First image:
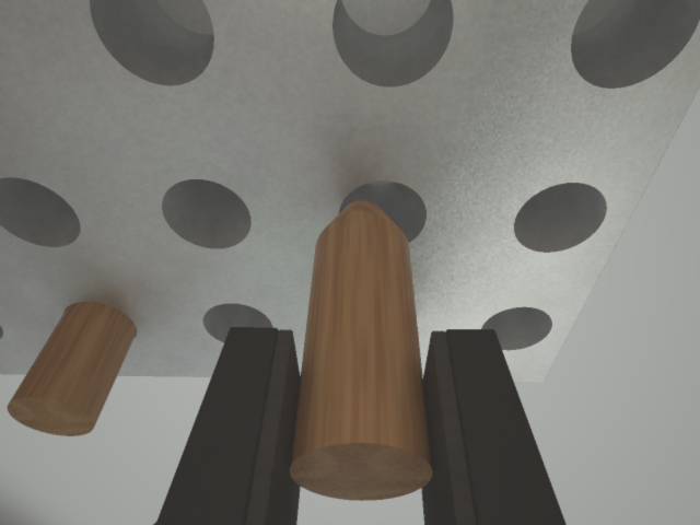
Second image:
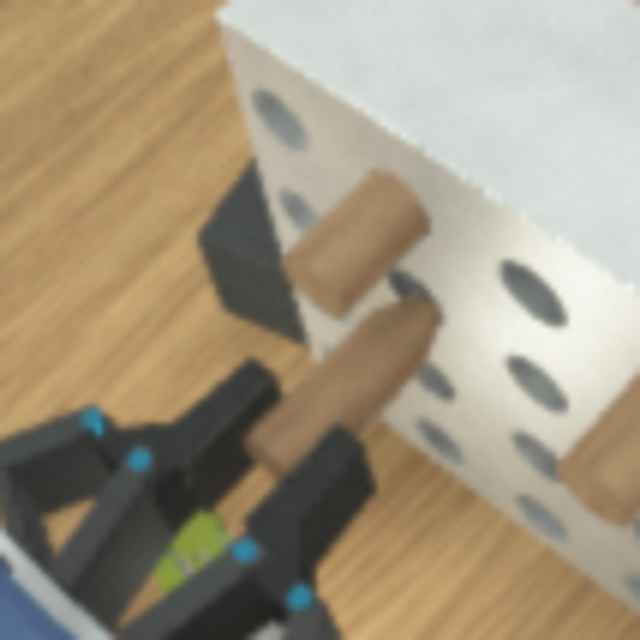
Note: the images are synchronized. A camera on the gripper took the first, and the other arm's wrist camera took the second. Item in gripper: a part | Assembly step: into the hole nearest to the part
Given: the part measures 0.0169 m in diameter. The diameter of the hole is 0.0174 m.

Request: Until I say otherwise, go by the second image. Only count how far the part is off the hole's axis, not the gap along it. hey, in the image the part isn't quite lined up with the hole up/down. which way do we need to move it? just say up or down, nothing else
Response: up
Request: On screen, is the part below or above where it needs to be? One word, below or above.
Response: below
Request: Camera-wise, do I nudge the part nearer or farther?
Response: farther
